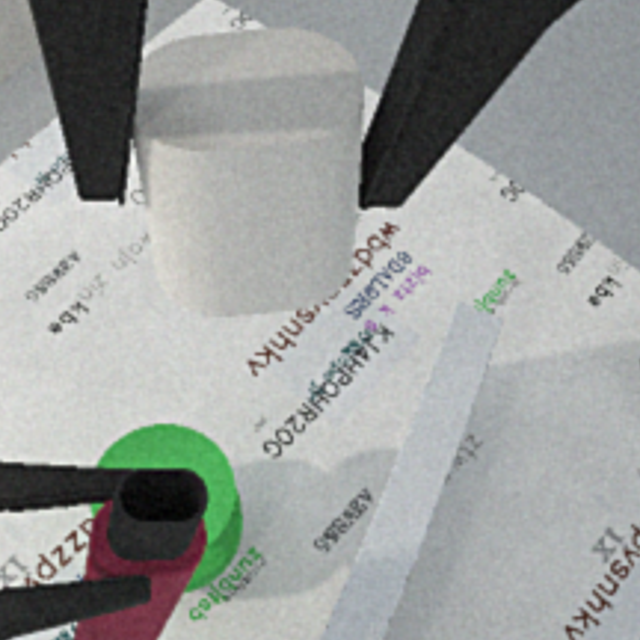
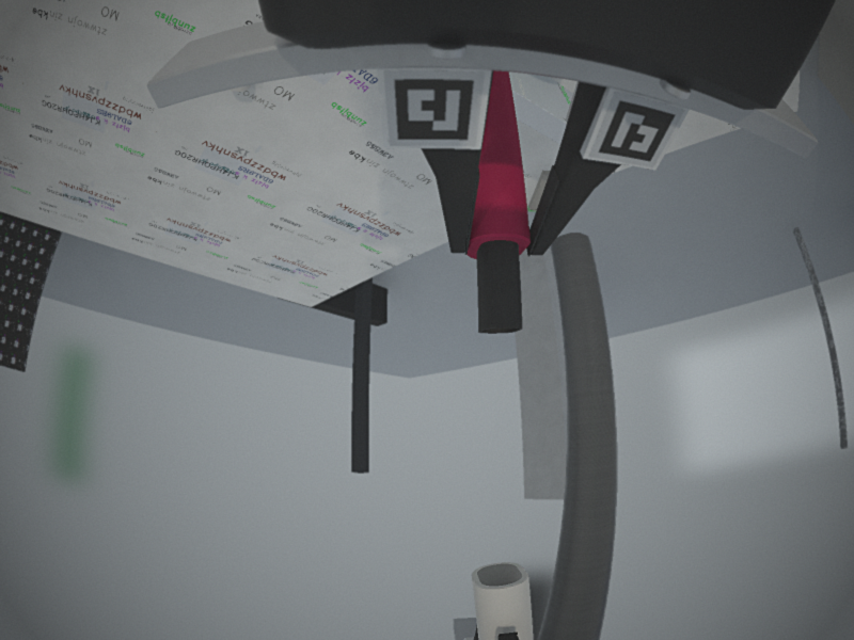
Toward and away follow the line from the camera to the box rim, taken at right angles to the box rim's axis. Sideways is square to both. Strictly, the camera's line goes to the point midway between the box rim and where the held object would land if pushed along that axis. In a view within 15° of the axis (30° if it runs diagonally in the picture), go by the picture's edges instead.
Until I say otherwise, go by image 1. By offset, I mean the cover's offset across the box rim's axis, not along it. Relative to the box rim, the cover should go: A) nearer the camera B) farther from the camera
A
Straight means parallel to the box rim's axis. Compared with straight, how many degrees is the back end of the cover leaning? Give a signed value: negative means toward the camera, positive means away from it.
+2°
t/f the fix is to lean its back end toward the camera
true
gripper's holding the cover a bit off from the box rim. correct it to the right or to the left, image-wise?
to the left
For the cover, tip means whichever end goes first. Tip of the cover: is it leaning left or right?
Right.
